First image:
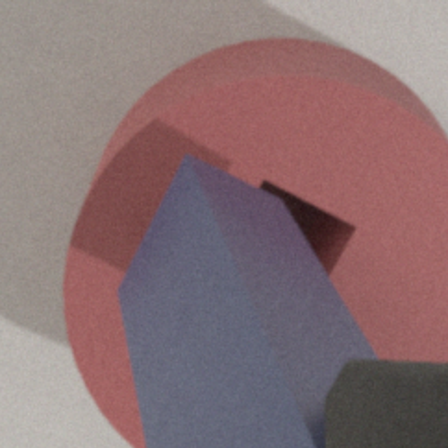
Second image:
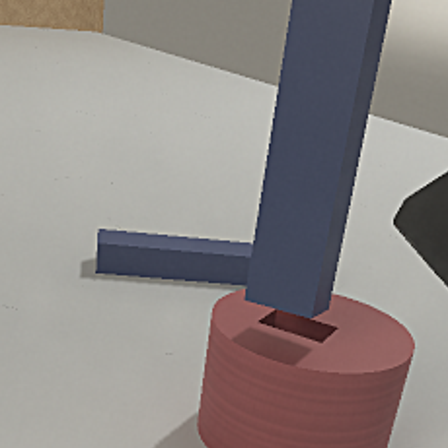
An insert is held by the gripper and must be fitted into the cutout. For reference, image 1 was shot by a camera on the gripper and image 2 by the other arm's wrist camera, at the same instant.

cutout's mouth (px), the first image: x=274, y=269
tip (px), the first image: x=198, y=245
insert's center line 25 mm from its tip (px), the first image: x=218, y=297
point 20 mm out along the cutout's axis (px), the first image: x=277, y=308
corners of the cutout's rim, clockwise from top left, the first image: x=263, y=178, x=357, y=227, x=284, y=355, x=193, y=310
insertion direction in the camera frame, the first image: [0.04, -0.42, 0.91]
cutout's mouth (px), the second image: x=298, y=325
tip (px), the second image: x=286, y=305
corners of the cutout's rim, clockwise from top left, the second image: x=257, y=322, x=276, y=308, x=338, y=327, x=321, y=343
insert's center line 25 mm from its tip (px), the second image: x=302, y=219
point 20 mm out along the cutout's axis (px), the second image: x=310, y=264
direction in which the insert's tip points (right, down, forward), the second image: [-0.15, 0.91, 0.40]
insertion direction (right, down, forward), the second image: [-0.14, 0.85, 0.50]
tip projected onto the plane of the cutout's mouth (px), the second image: x=281, y=336
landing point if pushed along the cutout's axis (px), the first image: x=200, y=227

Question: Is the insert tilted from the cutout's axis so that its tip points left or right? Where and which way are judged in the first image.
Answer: left

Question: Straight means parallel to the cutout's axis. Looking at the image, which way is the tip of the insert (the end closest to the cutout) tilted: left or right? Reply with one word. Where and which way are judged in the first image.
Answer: left

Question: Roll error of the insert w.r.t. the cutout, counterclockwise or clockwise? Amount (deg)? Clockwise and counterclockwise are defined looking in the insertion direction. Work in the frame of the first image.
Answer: 0°

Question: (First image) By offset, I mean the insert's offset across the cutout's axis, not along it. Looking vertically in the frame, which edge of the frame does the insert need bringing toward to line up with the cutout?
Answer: The bottom edge

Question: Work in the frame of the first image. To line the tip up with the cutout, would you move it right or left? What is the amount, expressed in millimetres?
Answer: right, 10.8 mm

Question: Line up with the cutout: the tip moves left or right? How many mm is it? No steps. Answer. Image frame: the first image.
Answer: right, 10.8 mm

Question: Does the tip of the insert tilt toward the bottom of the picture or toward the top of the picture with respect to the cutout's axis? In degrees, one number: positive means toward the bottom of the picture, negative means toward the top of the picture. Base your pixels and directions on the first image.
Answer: -1

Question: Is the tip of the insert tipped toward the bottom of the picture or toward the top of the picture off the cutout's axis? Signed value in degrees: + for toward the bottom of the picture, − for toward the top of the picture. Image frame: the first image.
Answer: -1
